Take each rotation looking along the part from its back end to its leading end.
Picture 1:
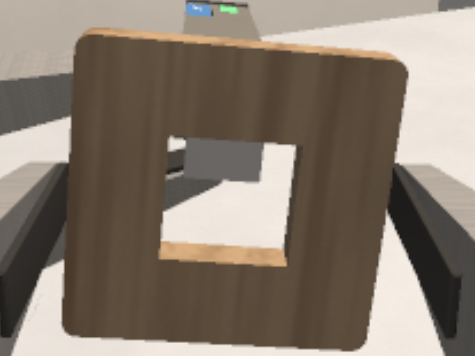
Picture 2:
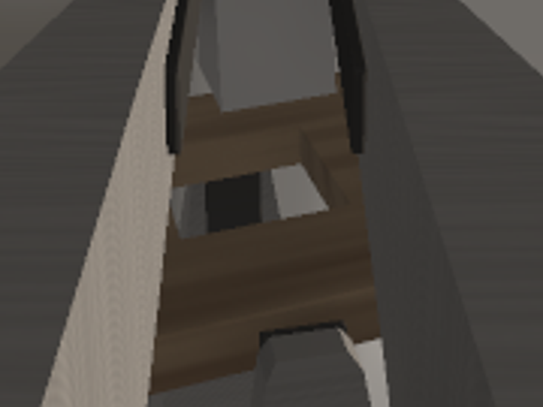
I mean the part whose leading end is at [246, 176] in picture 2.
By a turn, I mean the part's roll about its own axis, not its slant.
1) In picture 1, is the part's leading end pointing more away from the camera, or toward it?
Away
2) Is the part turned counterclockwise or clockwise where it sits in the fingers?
Clockwise
